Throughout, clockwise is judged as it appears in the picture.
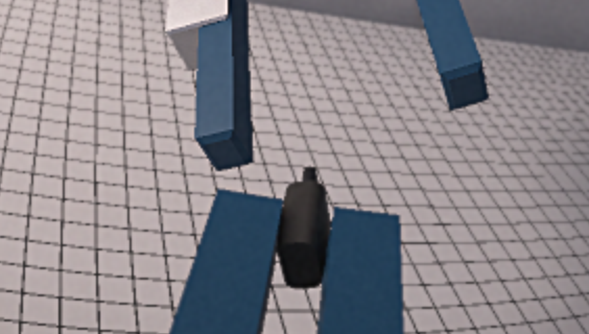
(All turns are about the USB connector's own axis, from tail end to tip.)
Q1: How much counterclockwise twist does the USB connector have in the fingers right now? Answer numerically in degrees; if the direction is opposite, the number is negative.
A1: 15
